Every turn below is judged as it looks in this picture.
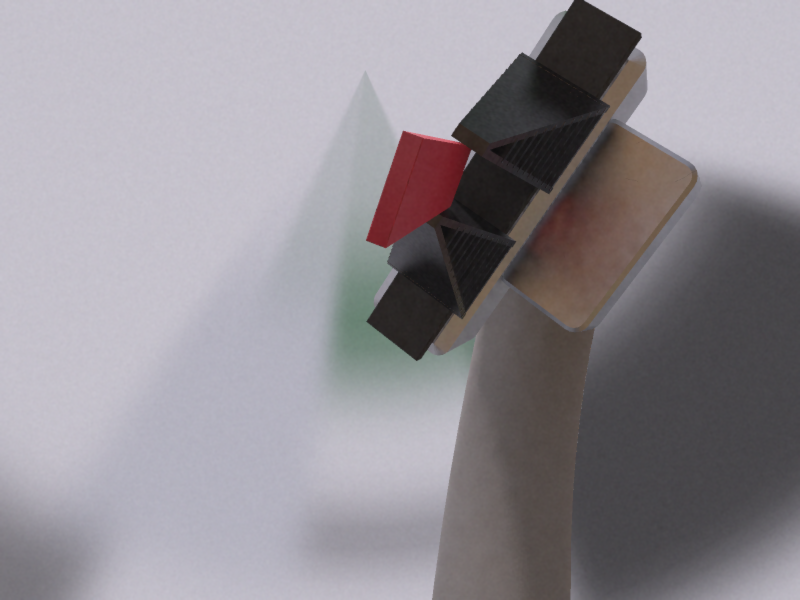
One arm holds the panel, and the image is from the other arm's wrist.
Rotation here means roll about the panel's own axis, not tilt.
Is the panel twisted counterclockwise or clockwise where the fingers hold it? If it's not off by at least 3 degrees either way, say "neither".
Counterclockwise
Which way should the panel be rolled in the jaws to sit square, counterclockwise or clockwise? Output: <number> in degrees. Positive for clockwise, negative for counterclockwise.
13
